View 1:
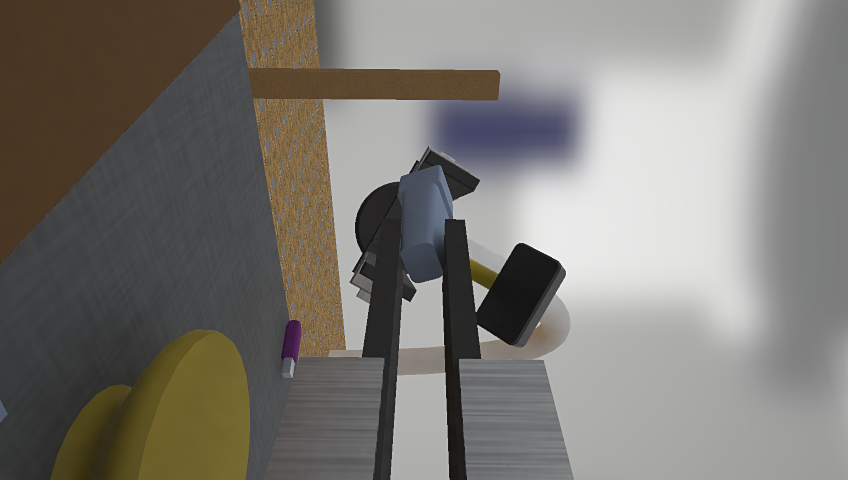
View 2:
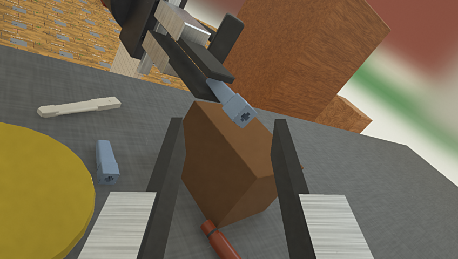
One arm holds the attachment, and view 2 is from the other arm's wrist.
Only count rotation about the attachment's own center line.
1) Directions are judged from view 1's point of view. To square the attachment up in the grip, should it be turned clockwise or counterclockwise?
Clockwise

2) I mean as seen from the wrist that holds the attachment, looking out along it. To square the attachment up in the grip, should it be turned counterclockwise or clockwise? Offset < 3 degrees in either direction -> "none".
Clockwise

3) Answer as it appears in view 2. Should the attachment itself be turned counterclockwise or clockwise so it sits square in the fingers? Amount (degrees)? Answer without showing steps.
Counterclockwise, 20 degrees

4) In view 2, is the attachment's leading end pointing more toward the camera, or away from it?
Toward

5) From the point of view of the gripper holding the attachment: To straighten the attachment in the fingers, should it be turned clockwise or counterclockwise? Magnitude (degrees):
Clockwise, 20 degrees
